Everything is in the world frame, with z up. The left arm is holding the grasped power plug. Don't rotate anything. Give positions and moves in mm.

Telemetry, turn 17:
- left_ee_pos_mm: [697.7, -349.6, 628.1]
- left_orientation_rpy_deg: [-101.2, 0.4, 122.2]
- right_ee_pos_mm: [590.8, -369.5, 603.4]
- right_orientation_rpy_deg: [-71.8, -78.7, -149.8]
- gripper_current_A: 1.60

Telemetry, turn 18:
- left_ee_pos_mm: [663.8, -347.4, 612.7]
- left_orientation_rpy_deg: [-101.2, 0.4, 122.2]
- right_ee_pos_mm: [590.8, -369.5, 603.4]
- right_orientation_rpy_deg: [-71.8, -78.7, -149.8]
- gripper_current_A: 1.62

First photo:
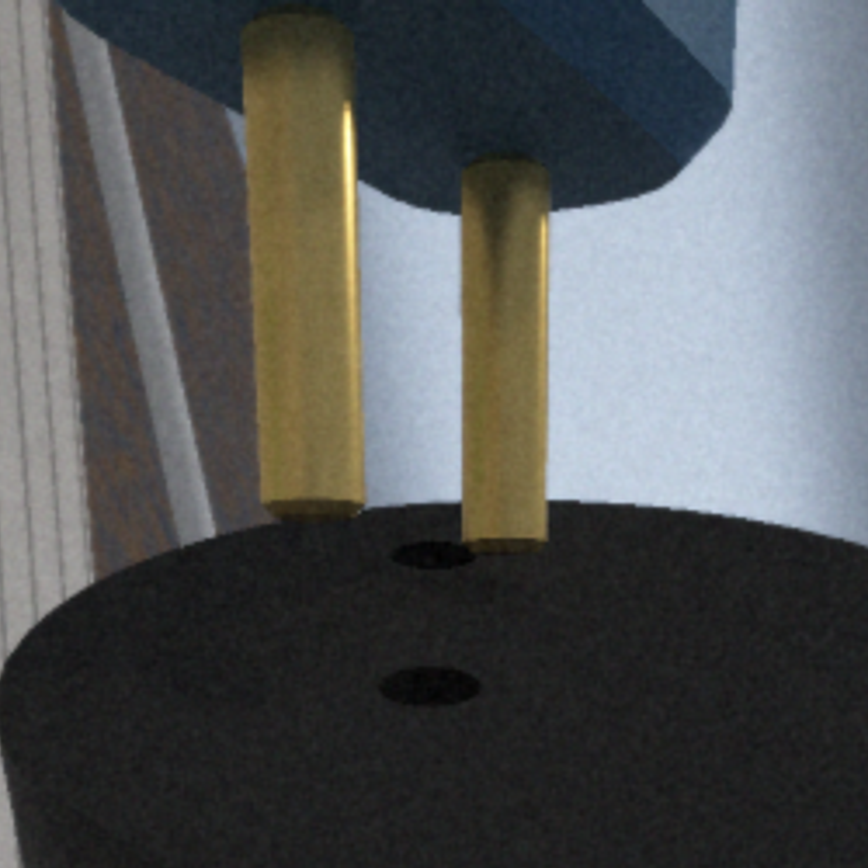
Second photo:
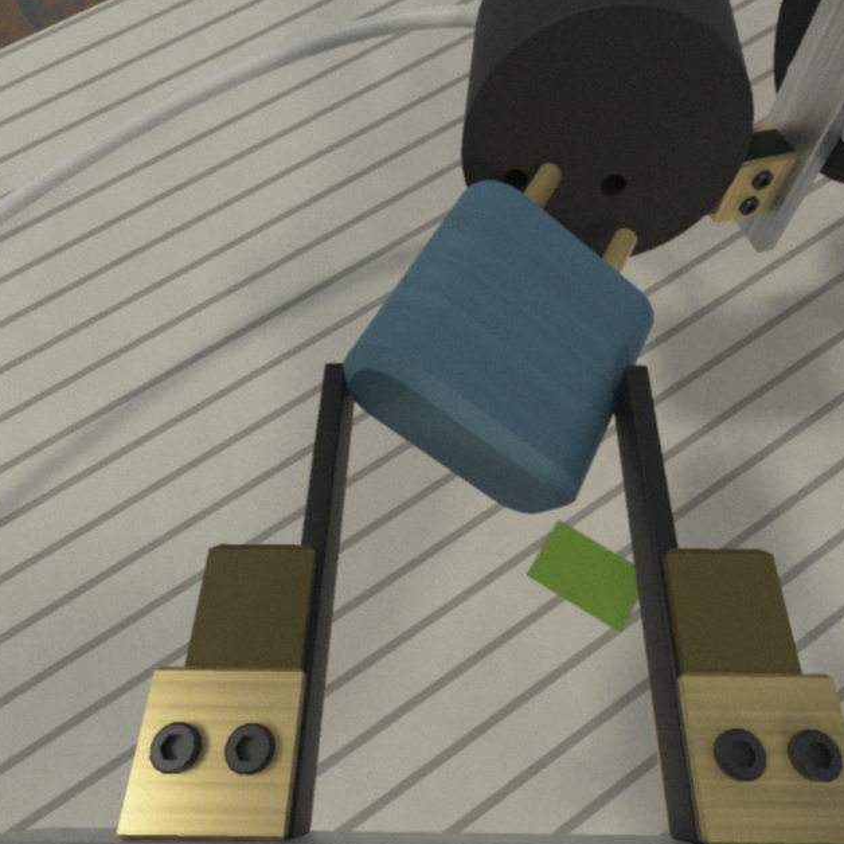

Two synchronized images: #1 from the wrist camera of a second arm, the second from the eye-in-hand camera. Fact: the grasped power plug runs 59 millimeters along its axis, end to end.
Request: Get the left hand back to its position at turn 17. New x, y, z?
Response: [697.7, -349.6, 628.1]
